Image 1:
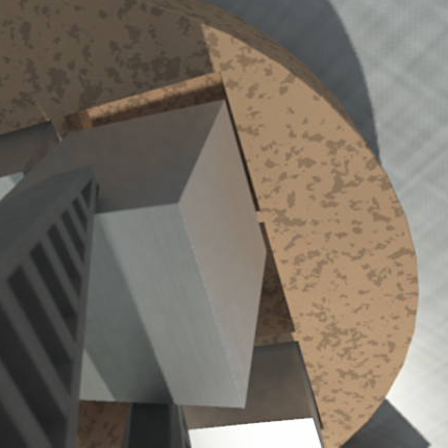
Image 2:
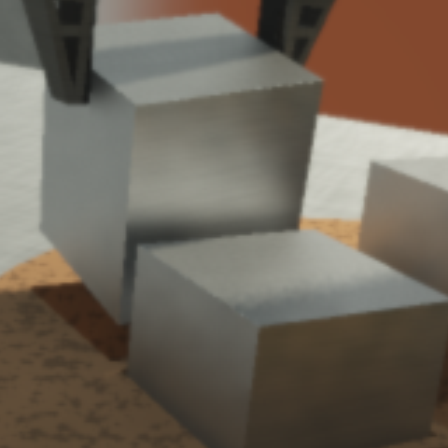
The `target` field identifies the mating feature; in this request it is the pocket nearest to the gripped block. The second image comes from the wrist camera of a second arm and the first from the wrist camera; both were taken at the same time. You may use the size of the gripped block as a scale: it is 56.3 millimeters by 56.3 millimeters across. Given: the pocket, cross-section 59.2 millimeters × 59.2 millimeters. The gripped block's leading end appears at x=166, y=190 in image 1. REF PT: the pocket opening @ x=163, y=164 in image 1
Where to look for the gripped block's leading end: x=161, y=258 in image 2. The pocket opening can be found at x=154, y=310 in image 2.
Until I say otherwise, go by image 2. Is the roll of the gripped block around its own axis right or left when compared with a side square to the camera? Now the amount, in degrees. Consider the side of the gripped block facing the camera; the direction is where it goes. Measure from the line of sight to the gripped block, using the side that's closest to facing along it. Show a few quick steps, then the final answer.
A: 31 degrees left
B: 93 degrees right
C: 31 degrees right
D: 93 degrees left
Across its leading end, its midline runs from x=76, y=275 to x=239, y=242
Square to the camera, that would run from x=69, y=249 to x=253, y=266
So it's rolled about 31° right
Answer: C

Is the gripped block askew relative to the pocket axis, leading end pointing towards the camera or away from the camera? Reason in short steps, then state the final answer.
If it were straight, the gripped block would be seen about 71° from end-on
It's seen about 59° from end-on
Its tail end leans 71 - 59 = 12° towards the camera, so its leading end points away from the camera
Answer: away

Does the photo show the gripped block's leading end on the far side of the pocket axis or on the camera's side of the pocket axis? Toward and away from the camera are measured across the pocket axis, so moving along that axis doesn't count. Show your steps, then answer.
Image 2: leading end at x=161, y=258, pocket at x=154, y=310
Image 1: leading end at x=166, y=190, pocket at x=163, y=164
Let g be the gap along the axis, d the offset away from image 2's camera, and s the offset to the right in image 2
s ≈ 0.6 mm
In image 2 it looks 16.2 mm out along the axis: 0.93 g + 0.37 d = 16.2
In image 1 it looks 1.8 mm across the axis (right is positive): 0.99 d - 0.15 s = 1.8
Solving: g = 16.7 mm, d = 1.9 mm
Answer: far side
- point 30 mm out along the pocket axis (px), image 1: x=158, y=208
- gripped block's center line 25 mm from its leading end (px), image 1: x=146, y=228
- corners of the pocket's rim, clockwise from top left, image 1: x=63, y=116, x=220, y=70, x=260, y=210, x=116, y=240
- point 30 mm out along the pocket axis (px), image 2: x=162, y=217
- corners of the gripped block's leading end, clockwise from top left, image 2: x=39, y=230, x=195, y=202, x=289, y=287, x=118, y=325
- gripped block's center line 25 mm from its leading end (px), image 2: x=168, y=184
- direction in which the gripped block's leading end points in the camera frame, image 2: [-0.07, 0.86, 0.50]
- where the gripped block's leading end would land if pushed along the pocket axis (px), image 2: x=156, y=308
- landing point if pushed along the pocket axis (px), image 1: x=167, y=166

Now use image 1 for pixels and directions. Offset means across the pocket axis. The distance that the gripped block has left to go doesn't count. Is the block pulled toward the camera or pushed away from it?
pushed

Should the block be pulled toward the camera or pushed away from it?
pulled

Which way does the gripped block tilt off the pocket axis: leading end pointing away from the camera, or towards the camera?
away

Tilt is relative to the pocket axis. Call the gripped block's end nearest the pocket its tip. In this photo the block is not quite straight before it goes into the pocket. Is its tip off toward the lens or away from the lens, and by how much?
Away from the lens, 2°
